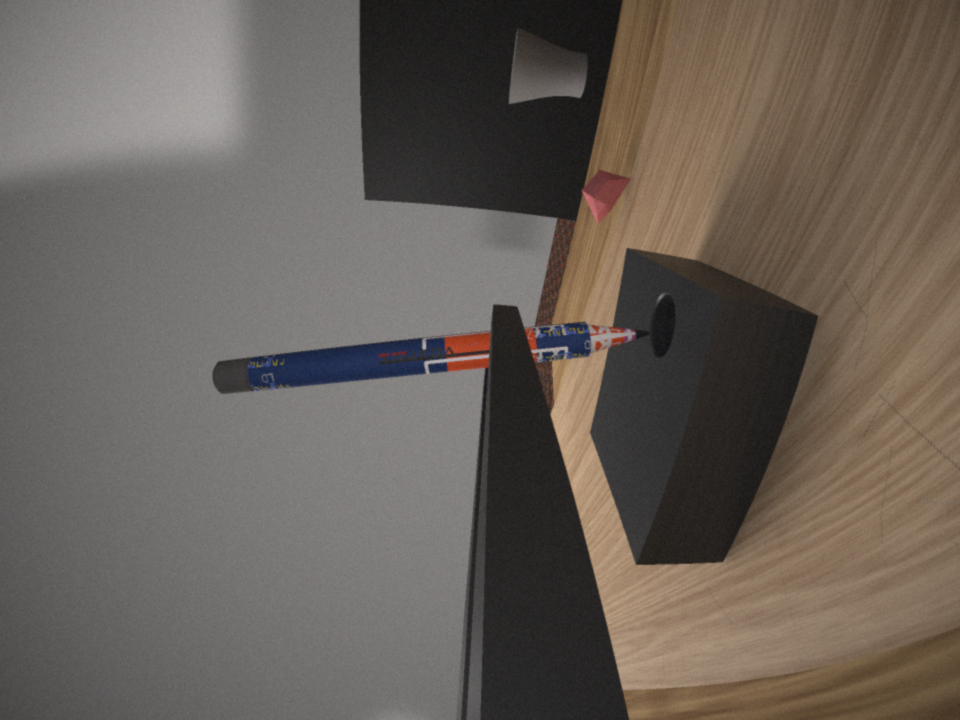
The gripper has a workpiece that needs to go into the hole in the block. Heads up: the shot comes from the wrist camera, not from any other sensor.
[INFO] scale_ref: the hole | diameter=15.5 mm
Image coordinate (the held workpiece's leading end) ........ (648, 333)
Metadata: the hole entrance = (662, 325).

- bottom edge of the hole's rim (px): (658, 355)
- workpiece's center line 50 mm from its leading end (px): (438, 354)
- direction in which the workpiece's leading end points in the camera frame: [0.99, -0.10, 0.03]
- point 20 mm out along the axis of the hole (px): (585, 315)
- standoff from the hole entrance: 4.5 mm
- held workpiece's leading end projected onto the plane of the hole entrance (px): (665, 335)

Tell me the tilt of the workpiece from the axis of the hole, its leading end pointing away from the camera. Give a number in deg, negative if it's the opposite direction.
2

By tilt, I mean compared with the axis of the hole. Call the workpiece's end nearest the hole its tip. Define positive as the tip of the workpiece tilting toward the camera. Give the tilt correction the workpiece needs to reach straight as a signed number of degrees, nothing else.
2

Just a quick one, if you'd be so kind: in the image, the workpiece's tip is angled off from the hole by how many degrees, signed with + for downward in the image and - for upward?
-12°

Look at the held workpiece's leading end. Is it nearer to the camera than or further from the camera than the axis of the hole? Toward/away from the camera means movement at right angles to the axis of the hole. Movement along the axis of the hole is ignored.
nearer

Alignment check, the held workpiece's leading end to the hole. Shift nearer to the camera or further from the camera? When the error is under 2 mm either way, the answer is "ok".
further
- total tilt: 12 deg
